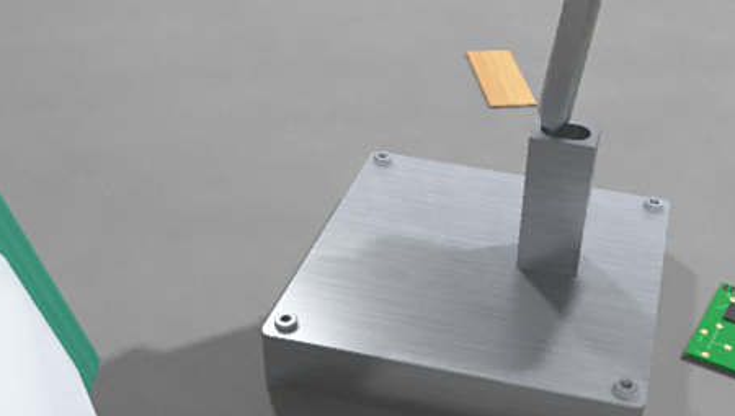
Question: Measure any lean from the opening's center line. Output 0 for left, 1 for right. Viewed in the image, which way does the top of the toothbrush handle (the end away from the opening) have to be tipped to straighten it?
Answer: 0
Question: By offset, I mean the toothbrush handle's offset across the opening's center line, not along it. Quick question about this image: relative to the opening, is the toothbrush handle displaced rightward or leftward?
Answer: It's displaced leftward.
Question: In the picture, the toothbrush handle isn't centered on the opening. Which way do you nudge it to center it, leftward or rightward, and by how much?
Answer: Rightward, 4.2 mm
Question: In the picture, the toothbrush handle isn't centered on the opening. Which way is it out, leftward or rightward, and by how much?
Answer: Leftward, 4.2 mm
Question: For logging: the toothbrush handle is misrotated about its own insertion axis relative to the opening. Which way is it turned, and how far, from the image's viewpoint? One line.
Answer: clockwise 16 degrees
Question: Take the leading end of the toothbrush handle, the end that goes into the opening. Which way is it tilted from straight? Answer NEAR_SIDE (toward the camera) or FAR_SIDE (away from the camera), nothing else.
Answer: NEAR_SIDE
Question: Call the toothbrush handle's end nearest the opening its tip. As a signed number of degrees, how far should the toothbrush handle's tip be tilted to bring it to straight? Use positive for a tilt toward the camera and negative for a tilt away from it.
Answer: -4°
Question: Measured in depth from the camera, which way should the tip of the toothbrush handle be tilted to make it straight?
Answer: Away from the camera
